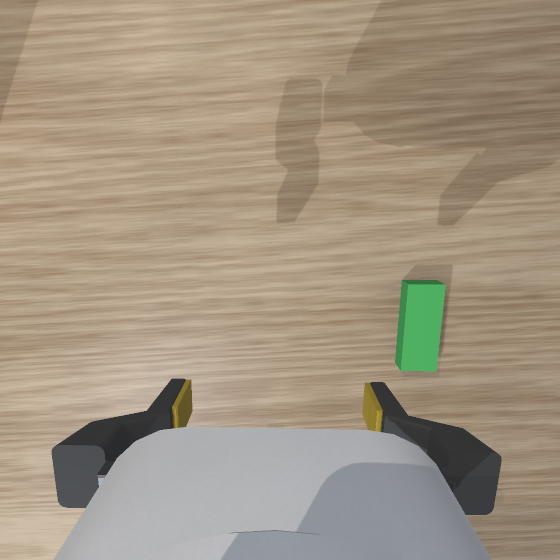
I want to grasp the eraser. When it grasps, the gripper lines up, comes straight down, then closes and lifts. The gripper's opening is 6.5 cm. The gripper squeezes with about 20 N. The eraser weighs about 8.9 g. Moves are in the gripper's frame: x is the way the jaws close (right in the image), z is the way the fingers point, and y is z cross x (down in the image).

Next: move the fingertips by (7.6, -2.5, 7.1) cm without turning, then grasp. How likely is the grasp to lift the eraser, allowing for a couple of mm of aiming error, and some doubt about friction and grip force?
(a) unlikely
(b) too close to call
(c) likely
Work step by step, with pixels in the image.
Open fingertips: (358, 289) and (476, 291)
Their height above the table: 0.7 cm
Way in: clear.
The fingers overlap it by 0.4 cm from their tips.
Width at the pads: 2.0 cm
Once gripped, the pads press on it head-on.
Weight: about 8.9 g
Center of mass: (419, 325), 2.1 cm horizontally from the middle of where it's gripped
The pads can hold that.
Answer: c

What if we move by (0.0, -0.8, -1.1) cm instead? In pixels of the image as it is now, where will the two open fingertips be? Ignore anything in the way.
(184, 390) and (371, 393)
